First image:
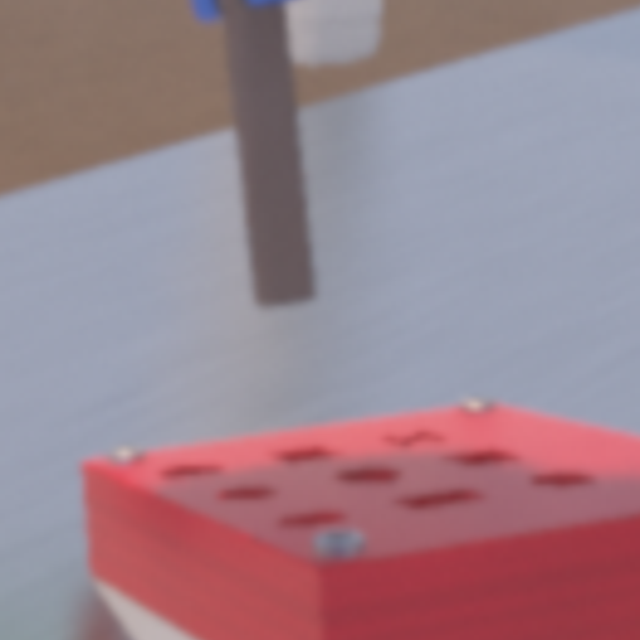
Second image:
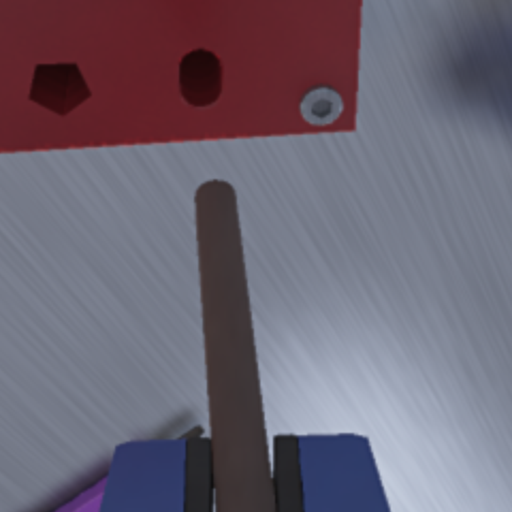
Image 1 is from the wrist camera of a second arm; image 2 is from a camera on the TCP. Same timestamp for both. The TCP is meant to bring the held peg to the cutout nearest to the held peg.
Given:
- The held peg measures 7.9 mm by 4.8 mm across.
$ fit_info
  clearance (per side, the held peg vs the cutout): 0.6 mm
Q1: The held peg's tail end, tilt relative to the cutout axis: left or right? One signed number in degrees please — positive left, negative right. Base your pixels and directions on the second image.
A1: 1

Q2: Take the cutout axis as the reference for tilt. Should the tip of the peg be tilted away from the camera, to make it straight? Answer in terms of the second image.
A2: Yes

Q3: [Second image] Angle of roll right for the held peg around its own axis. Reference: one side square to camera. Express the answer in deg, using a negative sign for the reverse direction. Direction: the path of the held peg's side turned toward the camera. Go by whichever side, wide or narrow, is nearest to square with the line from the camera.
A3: 3

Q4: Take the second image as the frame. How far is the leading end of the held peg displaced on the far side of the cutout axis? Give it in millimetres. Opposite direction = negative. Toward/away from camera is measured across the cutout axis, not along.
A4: 1.9
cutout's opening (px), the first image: [311, 519]
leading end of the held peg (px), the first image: [285, 303]
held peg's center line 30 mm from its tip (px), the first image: [259, 53]
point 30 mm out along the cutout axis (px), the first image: [298, 281]
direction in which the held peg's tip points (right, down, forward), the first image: [0.13, 0.97, 0.20]
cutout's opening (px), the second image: [200, 79]
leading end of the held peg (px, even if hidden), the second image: [215, 204]
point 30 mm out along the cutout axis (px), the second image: [215, 203]
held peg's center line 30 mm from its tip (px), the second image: [235, 407]
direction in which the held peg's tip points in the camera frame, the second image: [-0.09, -0.57, 0.82]
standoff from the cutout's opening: 27.5 mm
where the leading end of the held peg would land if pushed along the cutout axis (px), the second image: [202, 91]
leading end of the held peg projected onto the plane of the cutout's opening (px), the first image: [298, 521]

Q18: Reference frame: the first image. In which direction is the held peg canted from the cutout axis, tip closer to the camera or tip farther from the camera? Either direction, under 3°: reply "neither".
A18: neither

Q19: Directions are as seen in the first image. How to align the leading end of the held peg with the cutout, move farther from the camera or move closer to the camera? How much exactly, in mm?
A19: farther, 0.9 mm
